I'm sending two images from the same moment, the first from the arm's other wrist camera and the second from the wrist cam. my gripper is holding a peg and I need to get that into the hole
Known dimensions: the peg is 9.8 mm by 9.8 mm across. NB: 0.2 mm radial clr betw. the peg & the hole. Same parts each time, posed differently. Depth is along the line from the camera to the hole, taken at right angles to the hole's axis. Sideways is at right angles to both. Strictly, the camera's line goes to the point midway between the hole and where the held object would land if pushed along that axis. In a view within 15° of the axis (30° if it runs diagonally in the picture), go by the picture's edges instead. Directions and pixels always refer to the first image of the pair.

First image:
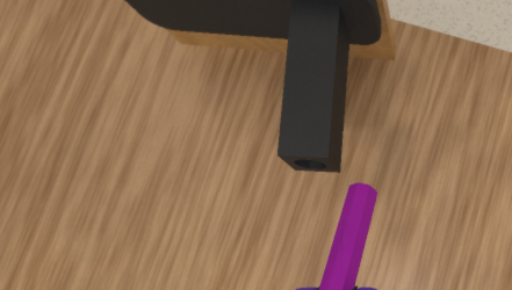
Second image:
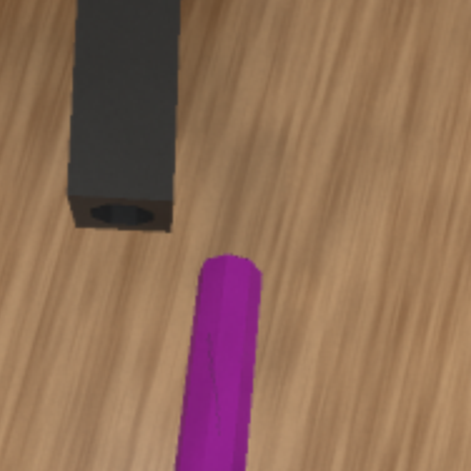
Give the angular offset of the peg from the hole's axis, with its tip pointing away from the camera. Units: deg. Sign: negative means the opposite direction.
19
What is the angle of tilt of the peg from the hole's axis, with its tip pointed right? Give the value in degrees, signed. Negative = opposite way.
10
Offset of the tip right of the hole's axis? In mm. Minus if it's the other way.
18.2
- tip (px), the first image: (363, 190)

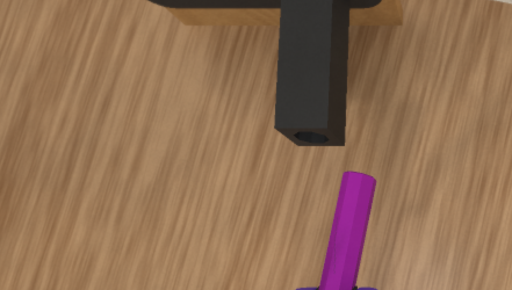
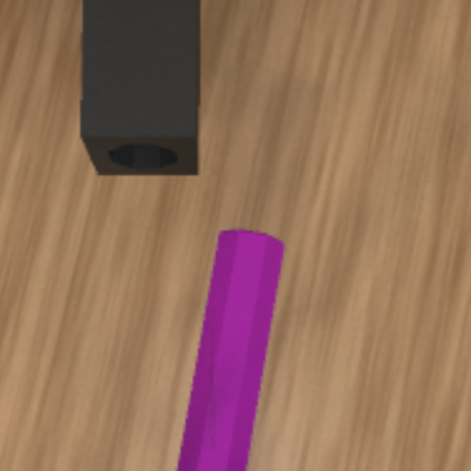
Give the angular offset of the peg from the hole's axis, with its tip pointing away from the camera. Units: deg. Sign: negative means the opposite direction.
-4
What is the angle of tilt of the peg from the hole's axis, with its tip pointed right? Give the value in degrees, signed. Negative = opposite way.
9
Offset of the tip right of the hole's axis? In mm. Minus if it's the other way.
15.3
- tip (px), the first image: (360, 175)

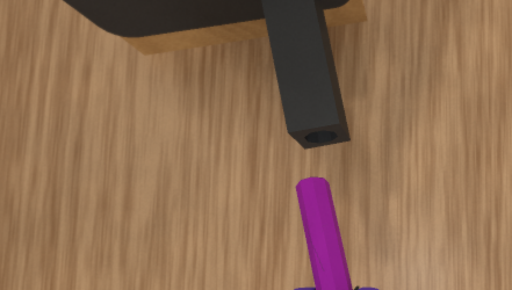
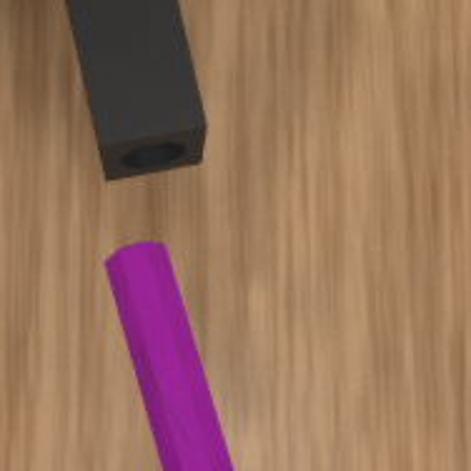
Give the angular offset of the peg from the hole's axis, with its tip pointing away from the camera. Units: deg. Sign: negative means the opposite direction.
11
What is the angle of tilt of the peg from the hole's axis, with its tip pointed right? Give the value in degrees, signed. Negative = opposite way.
-1
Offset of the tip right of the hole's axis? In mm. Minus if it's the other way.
-5.8
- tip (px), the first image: (312, 183)

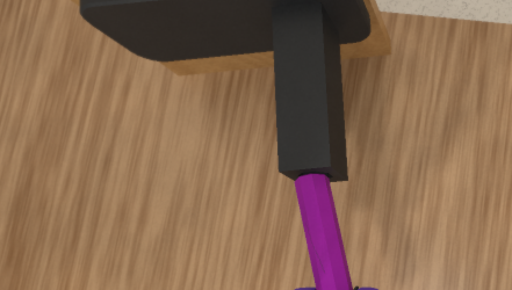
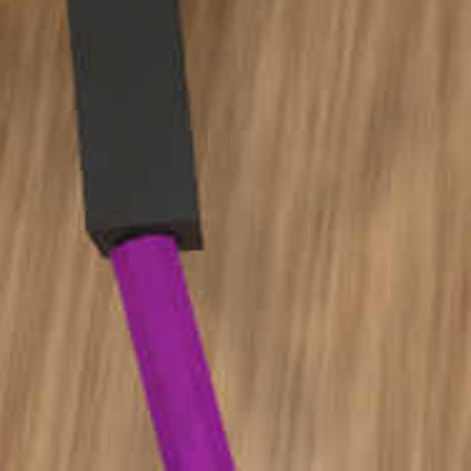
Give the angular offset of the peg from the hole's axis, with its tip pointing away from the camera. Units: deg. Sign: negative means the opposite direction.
5
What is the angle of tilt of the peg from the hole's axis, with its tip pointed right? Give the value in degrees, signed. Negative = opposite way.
-8
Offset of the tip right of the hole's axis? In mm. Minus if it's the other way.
-1.2
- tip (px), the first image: (311, 178)

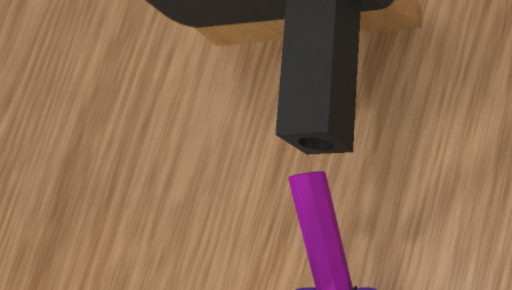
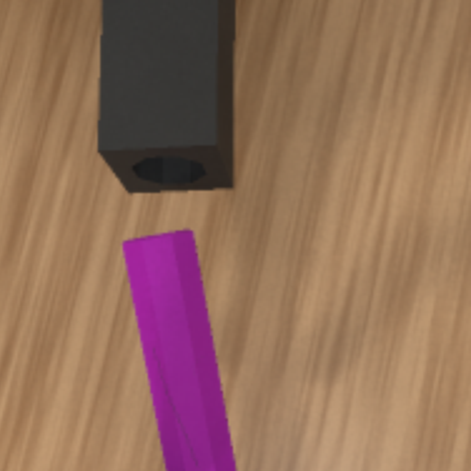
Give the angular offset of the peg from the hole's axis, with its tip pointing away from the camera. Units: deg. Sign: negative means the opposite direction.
-12
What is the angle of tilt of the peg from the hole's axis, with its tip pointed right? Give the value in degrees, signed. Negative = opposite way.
-16
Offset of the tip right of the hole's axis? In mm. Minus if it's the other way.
-2.1
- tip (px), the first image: (306, 173)

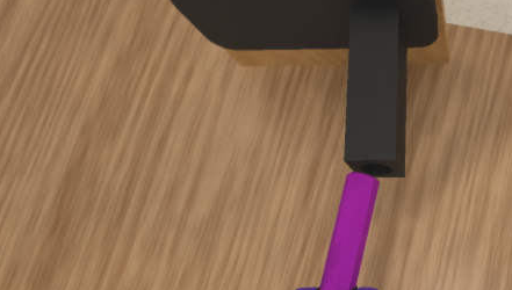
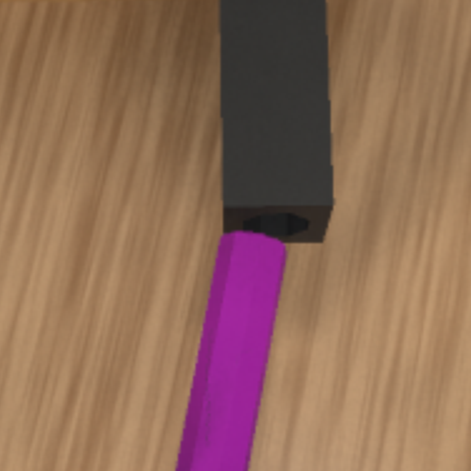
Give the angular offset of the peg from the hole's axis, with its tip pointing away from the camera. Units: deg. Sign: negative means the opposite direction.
-5
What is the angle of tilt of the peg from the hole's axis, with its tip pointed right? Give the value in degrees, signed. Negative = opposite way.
10
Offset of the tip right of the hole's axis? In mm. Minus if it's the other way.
-3.9
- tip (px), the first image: (363, 177)
